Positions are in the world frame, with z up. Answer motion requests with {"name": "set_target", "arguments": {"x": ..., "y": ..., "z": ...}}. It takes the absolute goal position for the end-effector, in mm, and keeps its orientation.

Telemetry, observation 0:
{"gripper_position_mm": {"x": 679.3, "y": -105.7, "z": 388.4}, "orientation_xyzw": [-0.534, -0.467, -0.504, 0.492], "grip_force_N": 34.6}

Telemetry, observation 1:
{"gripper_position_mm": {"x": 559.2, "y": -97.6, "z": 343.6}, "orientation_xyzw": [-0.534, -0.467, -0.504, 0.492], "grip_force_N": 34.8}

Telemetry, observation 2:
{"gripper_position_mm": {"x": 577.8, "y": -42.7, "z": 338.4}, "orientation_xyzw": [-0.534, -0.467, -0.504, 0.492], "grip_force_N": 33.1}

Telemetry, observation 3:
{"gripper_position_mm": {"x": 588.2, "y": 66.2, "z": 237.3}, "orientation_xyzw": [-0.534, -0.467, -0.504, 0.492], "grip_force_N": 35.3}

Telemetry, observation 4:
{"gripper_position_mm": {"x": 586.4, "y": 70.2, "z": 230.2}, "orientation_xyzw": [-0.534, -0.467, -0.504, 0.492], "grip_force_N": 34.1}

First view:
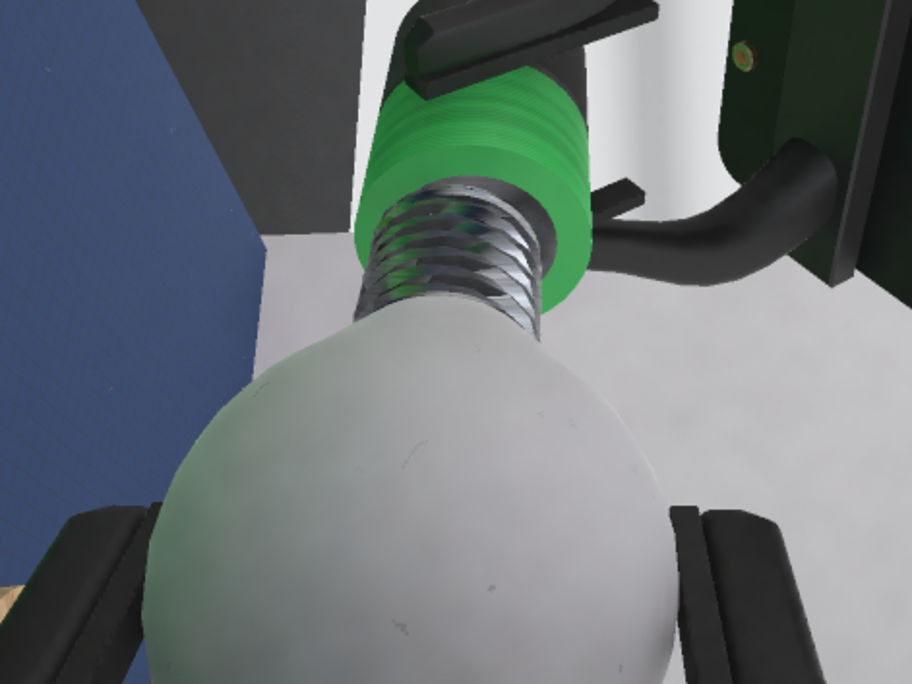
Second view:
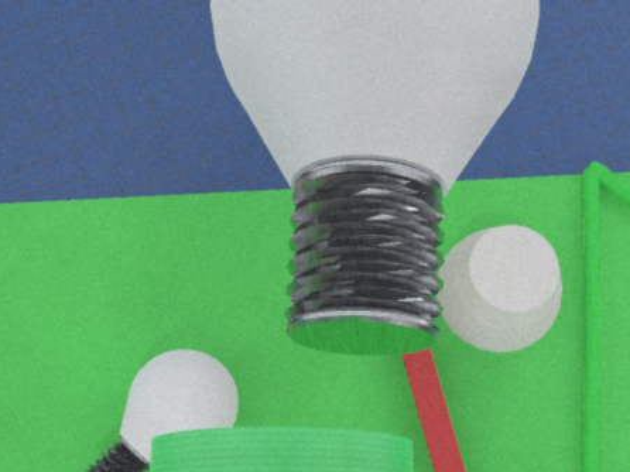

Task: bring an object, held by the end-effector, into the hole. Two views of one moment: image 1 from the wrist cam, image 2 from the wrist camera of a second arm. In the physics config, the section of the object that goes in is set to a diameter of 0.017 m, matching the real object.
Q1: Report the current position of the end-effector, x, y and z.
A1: {"x": 586.4, "y": 70.2, "z": 230.2}
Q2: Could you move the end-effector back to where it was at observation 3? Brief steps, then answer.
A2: Now at {"x": 586.4, "y": 70.2, "z": 230.2}
Move by {"x": 1.8, "y": -4.0, "z": 7.1}
x: 586.4 + 1.8 = 588.2
y: 70.2 - 4.0 = 66.2
z: 230.2 + 7.1 = 237.3
Answer: {"name": "set_target", "arguments": {"x": 588.2, "y": 66.2, "z": 237.3}}
